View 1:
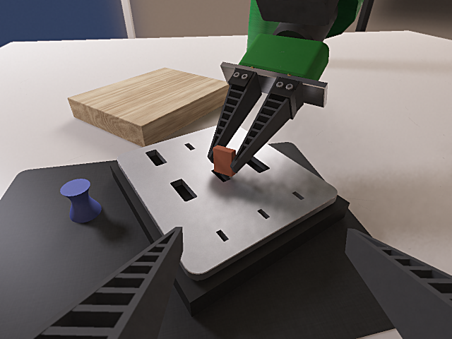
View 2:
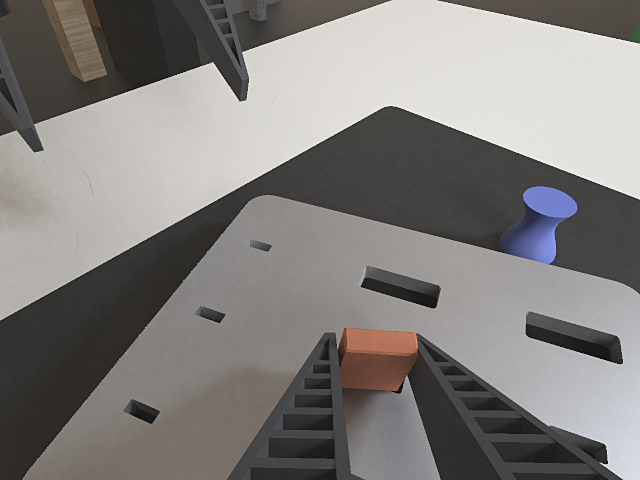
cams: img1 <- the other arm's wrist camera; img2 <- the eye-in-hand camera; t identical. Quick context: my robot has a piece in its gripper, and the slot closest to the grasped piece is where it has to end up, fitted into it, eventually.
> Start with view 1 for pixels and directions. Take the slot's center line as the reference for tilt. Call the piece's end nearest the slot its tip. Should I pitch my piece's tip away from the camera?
Yes.
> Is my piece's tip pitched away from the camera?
No.
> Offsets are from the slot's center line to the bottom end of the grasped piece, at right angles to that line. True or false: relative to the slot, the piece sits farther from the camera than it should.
True
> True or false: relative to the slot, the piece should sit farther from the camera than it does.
False
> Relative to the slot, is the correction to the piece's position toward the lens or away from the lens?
Toward the lens
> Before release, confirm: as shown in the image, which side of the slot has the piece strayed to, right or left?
Right
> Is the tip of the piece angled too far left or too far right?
Too far right
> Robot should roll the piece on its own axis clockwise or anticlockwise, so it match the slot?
clockwise
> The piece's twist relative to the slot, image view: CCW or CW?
CCW
